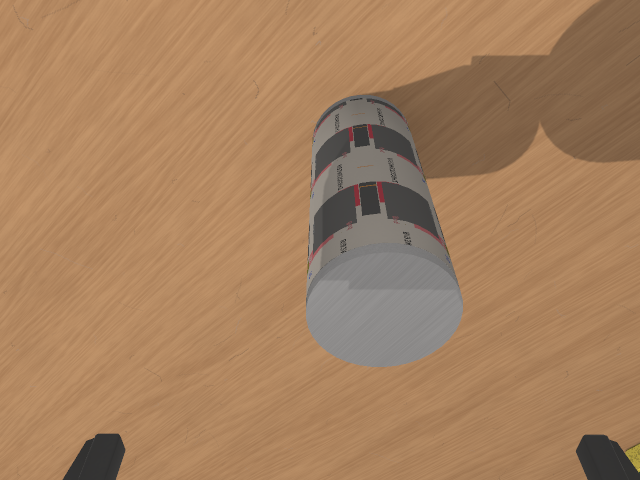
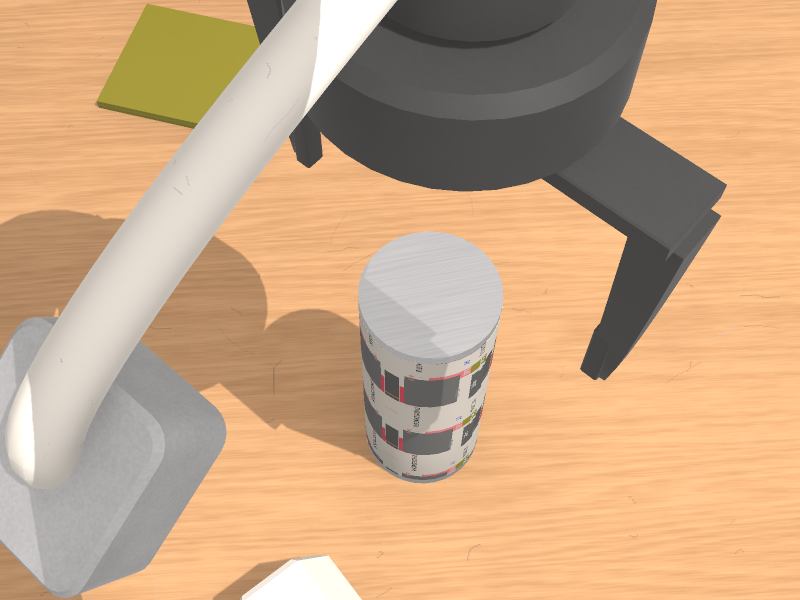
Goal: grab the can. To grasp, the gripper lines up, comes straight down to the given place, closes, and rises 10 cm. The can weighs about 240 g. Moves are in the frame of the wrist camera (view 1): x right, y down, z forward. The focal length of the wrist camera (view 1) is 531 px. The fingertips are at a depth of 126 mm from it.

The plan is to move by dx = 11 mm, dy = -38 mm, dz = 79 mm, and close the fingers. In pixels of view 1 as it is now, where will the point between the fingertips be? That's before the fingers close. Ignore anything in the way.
[367, 265]

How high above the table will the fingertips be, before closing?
104 mm

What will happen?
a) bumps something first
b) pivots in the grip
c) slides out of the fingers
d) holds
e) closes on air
d
